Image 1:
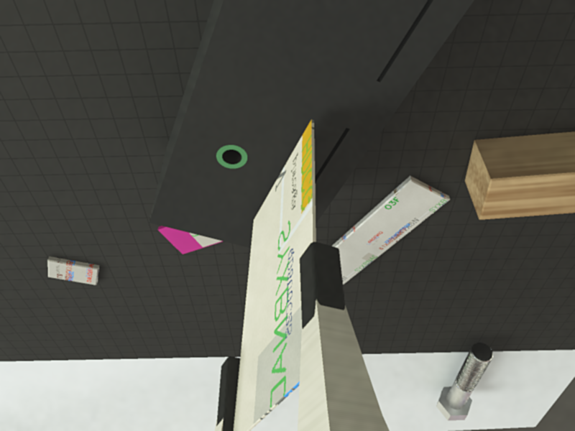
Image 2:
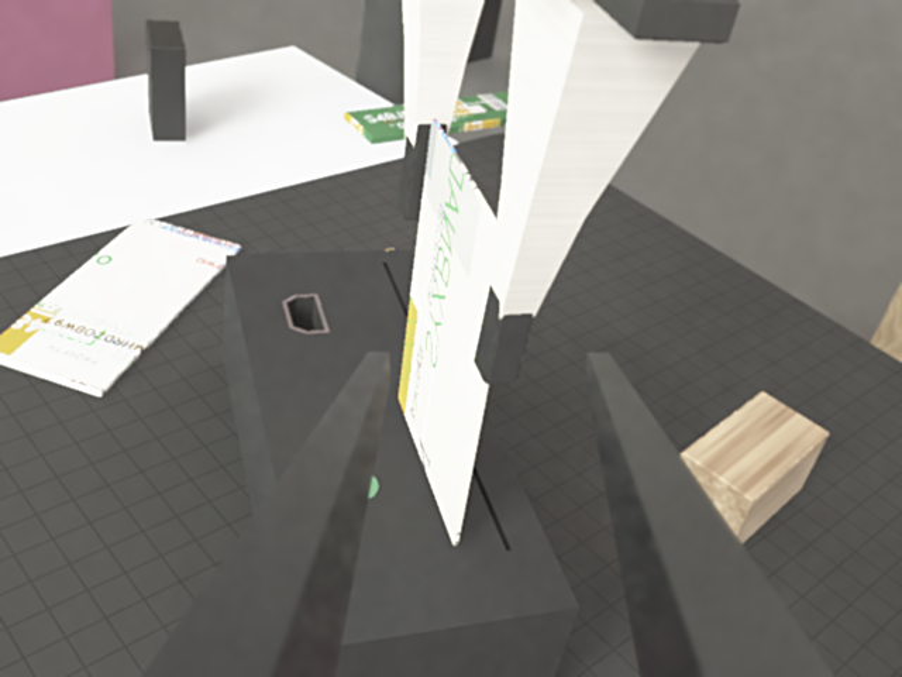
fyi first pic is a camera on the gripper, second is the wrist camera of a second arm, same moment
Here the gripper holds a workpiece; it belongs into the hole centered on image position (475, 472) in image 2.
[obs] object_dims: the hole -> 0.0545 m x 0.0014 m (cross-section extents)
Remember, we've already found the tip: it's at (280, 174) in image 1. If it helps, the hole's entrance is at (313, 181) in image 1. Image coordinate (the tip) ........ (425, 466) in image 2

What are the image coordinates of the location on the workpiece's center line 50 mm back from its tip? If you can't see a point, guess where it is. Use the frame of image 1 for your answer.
(274, 290)

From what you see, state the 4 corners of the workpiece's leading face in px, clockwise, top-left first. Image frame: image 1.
(309, 122), (312, 123), (257, 218), (255, 217)

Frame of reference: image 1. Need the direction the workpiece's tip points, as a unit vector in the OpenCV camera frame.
[0.03, -0.74, 0.67]

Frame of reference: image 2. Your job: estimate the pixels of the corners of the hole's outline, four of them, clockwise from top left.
(444, 407), (449, 407), (510, 547), (505, 548)

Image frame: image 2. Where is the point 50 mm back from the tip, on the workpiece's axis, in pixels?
(448, 314)

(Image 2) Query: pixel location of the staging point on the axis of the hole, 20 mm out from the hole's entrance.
(488, 416)

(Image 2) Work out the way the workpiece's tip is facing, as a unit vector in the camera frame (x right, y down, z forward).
[-0.12, 0.78, 0.61]

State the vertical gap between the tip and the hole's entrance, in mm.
3.0 mm

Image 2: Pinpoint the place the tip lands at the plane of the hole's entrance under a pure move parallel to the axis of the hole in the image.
(424, 474)

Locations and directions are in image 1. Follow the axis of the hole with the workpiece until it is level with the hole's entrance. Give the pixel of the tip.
(280, 169)

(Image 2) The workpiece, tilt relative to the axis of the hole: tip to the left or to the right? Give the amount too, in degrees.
Right, 2°

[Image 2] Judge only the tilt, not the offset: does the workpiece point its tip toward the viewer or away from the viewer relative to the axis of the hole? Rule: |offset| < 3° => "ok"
ok

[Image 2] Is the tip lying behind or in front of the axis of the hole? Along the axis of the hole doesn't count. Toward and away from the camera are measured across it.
In front
